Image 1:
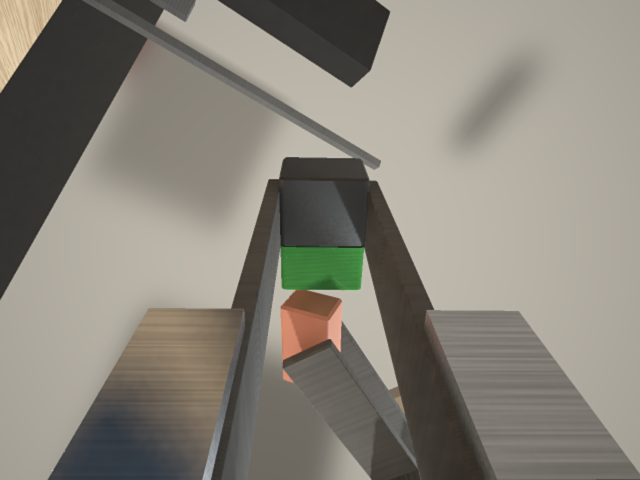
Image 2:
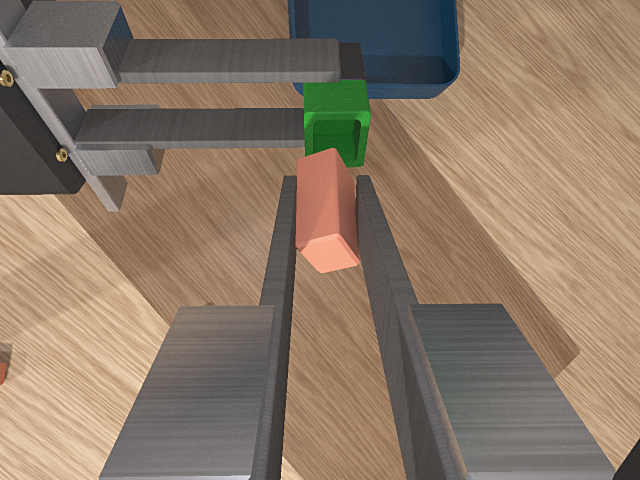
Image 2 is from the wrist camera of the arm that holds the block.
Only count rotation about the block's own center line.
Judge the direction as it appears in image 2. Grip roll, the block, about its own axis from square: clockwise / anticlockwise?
anticlockwise
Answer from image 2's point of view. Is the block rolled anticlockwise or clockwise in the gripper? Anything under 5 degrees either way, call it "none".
anticlockwise
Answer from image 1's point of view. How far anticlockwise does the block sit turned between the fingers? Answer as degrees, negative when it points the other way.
-25
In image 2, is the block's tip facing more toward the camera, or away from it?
away
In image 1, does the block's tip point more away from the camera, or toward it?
toward
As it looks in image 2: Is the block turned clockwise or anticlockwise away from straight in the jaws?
anticlockwise
